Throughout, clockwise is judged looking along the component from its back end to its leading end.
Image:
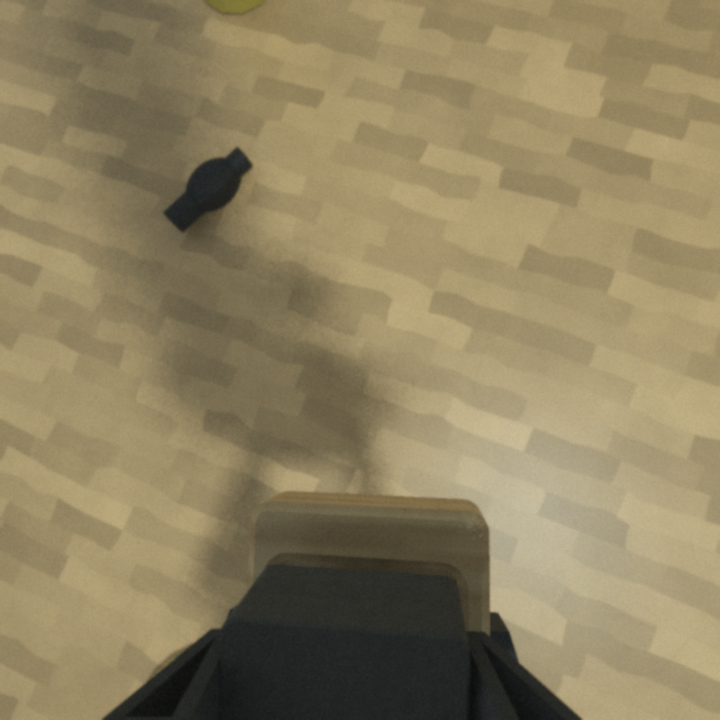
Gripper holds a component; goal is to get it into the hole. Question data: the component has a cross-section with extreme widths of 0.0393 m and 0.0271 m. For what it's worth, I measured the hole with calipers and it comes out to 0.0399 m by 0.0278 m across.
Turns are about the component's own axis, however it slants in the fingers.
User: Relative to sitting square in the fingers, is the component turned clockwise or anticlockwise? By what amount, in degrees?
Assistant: 0.5 degrees anticlockwise
